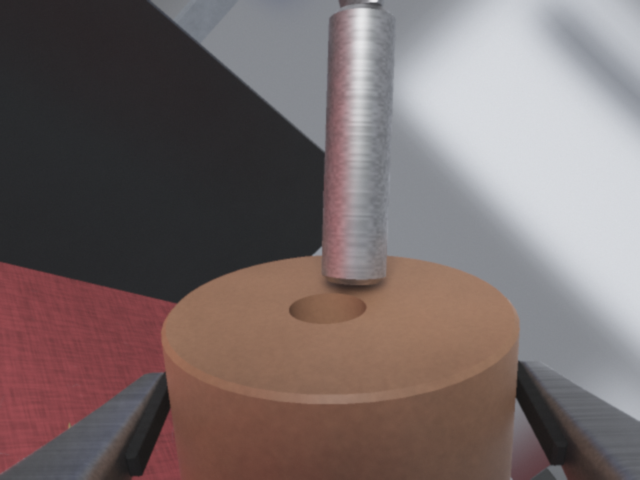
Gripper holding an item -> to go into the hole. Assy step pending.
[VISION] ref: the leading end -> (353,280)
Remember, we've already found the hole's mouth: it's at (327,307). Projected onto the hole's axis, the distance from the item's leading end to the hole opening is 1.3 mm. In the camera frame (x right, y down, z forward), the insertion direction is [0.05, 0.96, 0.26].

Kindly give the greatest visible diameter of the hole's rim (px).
78 px
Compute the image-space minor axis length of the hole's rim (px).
30 px
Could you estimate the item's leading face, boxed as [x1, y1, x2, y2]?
[327, 277, 379, 285]
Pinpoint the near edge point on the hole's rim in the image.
(327,323)
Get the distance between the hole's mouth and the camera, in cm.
8.2 cm
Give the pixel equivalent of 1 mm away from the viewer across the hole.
2.5
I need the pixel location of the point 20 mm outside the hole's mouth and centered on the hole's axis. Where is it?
(321,181)
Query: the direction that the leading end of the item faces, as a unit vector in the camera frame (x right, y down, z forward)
[-0.03, 1.00, 0.07]
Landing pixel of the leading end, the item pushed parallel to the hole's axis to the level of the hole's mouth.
(353,288)
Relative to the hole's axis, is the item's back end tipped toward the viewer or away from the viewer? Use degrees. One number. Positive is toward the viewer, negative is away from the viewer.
-11
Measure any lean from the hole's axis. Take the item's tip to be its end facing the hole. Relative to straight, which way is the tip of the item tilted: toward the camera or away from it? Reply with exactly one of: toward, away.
toward
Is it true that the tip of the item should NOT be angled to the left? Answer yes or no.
yes
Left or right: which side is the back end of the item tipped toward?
Right
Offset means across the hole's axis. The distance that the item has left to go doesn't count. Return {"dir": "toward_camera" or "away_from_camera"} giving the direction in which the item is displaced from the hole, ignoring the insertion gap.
{"dir": "away_from_camera"}
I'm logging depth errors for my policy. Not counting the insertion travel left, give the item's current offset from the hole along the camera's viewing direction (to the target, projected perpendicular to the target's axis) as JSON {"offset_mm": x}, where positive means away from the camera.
{"offset_mm": 8.3}
